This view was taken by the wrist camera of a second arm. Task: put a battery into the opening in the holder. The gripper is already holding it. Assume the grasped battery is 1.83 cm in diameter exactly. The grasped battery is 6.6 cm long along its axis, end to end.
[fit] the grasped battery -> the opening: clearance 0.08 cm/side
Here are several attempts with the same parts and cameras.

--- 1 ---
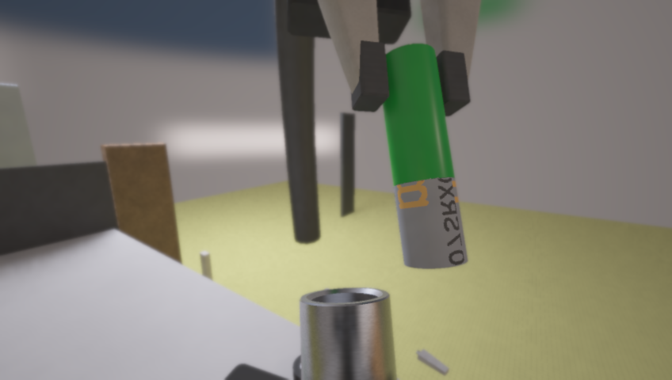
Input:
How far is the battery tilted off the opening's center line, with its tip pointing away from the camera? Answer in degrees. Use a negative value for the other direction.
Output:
5.3

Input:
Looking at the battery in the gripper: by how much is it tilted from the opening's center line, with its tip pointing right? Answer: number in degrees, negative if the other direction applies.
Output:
2.5

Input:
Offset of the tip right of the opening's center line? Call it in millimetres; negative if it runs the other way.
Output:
27.4
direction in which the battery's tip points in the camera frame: [0.11, 0.99, -0.10]
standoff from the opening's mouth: 7.5 mm

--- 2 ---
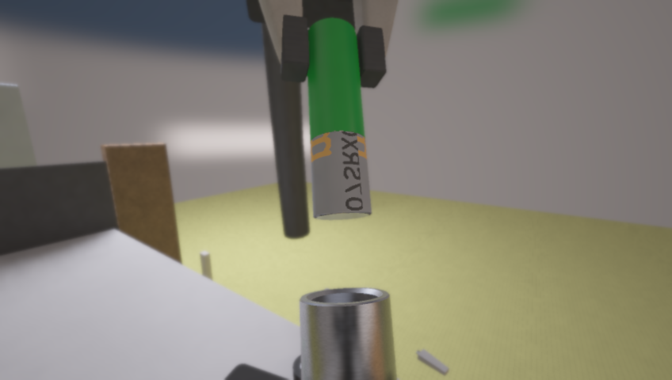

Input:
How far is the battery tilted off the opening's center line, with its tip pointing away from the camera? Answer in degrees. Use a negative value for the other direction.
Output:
-1.8

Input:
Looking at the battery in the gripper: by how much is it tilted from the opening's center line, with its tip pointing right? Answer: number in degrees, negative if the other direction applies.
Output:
0.4

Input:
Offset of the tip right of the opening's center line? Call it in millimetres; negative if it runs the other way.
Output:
0.8
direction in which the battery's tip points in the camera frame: [0.06, 0.98, -0.21]
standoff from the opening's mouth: 22.9 mm

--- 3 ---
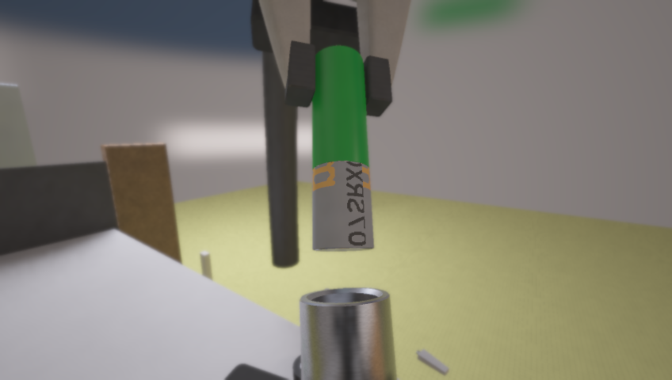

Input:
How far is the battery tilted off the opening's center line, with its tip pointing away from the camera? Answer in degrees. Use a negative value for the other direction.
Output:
-4.8

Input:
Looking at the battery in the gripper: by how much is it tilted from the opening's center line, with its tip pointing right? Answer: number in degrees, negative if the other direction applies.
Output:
-1.6

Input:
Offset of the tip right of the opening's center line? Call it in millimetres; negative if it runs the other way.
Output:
0.4
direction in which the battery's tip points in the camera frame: [0.02, 0.96, -0.26]
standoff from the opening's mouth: 12.9 mm
